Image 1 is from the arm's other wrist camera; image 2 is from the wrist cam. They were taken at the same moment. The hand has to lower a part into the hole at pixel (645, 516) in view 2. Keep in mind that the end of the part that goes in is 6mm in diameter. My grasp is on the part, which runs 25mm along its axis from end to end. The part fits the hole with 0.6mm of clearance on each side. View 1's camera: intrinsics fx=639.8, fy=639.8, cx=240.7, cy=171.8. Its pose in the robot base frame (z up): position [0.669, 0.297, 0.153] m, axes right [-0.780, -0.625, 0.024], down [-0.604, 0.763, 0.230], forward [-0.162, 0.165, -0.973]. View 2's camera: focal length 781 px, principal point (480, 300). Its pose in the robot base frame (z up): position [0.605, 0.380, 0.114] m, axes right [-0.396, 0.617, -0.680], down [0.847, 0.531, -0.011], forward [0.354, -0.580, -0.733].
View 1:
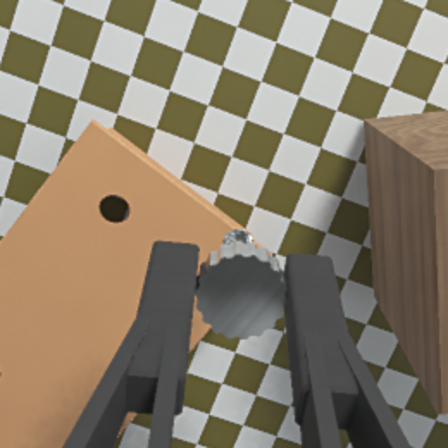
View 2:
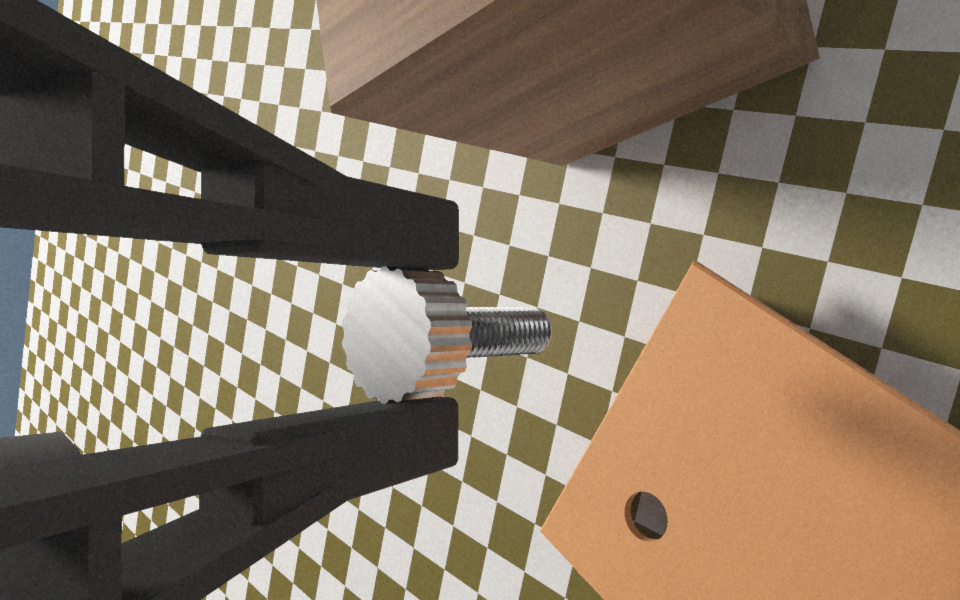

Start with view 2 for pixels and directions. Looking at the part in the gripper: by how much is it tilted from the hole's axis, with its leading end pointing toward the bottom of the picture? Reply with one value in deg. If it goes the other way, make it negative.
0

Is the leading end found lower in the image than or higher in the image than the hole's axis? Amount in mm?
27.3 mm higher
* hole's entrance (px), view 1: (113, 210)
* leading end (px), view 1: (238, 242)
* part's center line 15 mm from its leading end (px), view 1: (239, 272)
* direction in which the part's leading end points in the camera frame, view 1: [-0.02, -0.23, 0.97]
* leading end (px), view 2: (535, 330)
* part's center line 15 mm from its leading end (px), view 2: (452, 333)
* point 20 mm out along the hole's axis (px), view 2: (563, 546)
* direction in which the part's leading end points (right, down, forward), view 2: [0.68, 0.01, 0.73]
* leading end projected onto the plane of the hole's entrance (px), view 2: (628, 328)
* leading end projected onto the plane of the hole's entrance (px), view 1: (236, 209)

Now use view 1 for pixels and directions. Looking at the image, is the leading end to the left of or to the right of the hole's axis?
right

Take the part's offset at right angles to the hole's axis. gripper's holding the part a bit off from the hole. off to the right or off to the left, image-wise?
to the right
